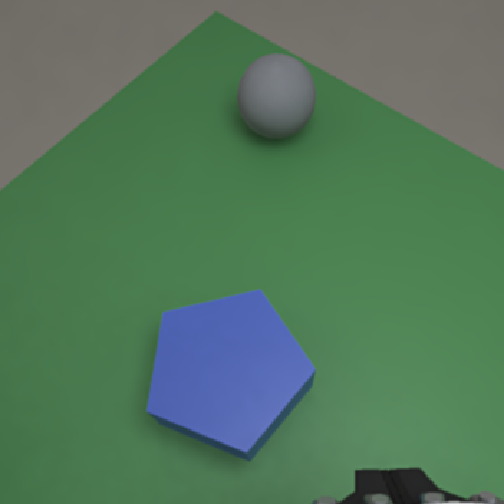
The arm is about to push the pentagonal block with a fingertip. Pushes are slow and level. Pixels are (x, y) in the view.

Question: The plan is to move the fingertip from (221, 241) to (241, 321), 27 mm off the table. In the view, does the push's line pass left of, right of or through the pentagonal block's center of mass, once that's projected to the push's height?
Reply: Right of it

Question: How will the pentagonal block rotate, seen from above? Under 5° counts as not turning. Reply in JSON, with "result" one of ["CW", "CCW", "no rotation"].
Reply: {"result": "CW"}
